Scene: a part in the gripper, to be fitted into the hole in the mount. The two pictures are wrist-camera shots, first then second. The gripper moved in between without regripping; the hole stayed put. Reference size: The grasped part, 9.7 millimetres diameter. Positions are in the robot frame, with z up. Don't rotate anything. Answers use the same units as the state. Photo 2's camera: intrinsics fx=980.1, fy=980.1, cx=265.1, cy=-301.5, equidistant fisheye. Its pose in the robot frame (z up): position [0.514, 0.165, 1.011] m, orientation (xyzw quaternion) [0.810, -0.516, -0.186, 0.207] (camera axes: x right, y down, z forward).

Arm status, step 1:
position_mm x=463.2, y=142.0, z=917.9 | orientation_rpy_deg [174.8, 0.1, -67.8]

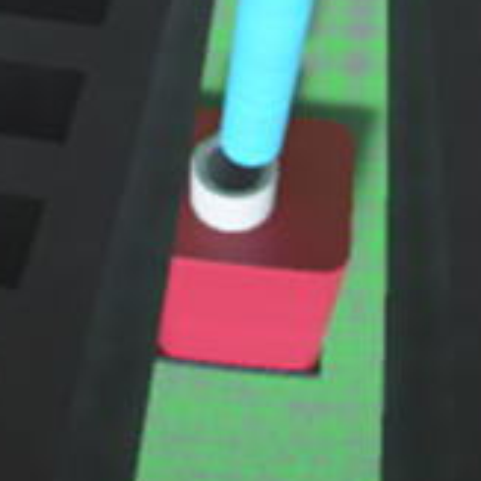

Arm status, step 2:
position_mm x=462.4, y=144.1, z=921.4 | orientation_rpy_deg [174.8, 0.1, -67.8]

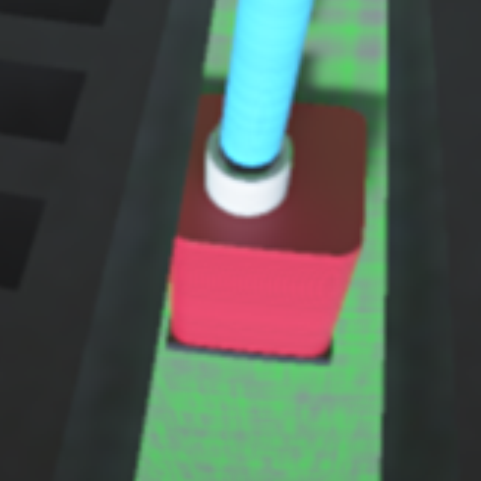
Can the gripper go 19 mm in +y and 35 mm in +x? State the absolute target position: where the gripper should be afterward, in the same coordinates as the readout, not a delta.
x=497.4, y=163.1, z=921.4
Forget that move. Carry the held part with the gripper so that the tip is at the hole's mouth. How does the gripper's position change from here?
x=-7.8, y=-2.7, z=-3.1
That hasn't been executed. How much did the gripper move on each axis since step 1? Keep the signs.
x=-0.8, y=2.1, z=3.5
